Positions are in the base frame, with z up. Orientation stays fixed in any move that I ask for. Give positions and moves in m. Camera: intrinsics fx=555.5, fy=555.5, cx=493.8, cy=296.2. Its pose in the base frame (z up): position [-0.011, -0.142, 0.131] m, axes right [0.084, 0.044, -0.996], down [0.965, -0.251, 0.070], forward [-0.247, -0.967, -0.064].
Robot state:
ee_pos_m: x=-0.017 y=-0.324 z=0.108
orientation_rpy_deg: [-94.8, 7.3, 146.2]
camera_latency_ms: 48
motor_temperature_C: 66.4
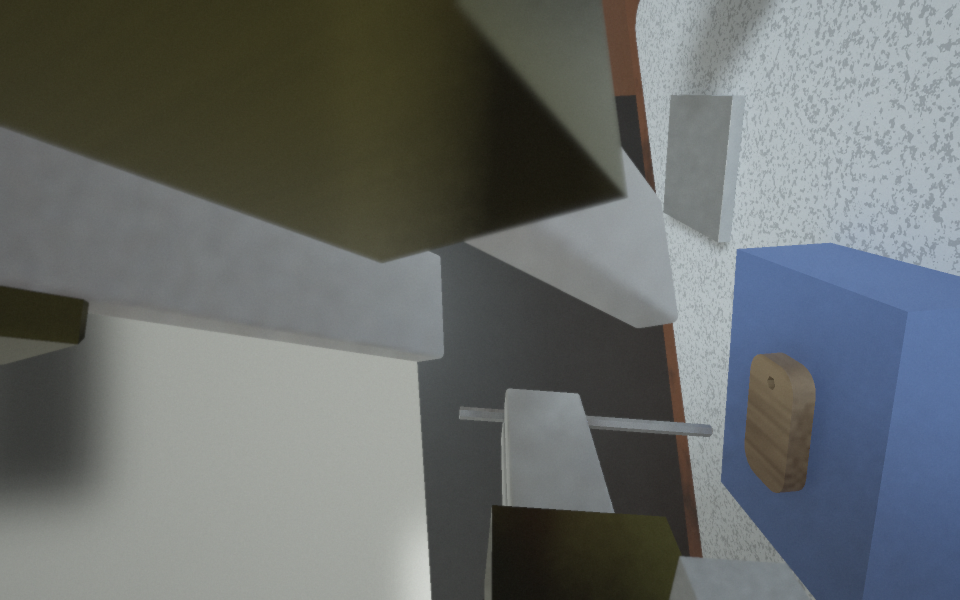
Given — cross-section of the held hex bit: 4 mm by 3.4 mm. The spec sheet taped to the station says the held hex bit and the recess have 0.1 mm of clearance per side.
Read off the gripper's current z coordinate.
0.108 m
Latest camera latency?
48 ms
